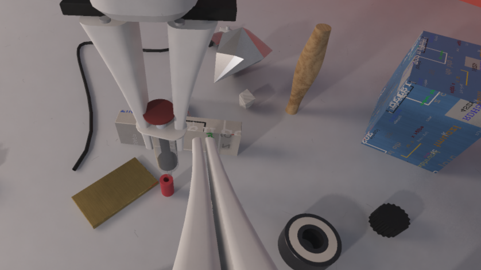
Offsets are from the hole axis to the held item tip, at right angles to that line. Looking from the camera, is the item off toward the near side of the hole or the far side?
Far side
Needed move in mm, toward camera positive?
2.1 mm
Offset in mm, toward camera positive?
-2.1 mm
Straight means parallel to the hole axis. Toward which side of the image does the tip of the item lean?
Right
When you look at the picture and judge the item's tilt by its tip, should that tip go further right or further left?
The tip should go further left.
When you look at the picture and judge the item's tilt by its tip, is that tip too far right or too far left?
The tip is too far right.
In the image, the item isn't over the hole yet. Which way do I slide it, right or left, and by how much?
Left, 3.9 mm
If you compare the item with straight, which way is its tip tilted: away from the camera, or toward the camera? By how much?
Away from the camera, 4 degrees
